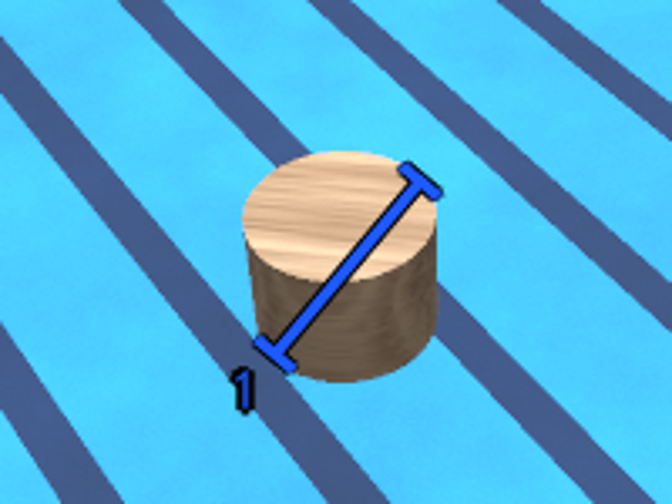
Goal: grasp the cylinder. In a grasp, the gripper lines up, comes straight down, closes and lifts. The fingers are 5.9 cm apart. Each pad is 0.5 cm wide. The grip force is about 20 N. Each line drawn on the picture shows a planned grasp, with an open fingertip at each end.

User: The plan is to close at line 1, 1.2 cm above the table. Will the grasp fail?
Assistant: No
